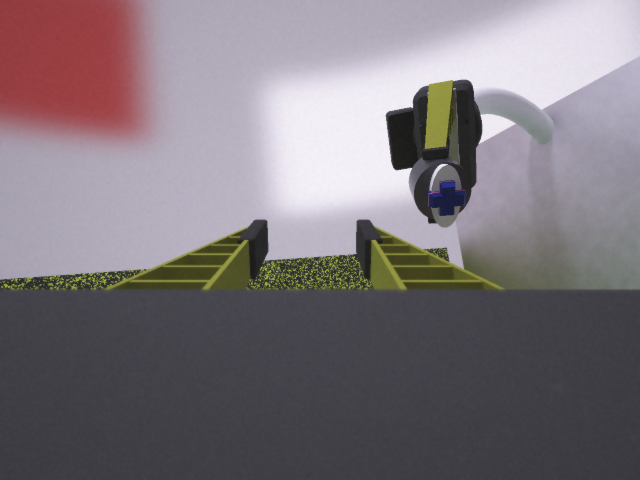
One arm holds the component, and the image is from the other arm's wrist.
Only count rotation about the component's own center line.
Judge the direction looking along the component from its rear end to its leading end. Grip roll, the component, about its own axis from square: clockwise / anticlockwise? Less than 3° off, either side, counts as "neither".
Anticlockwise
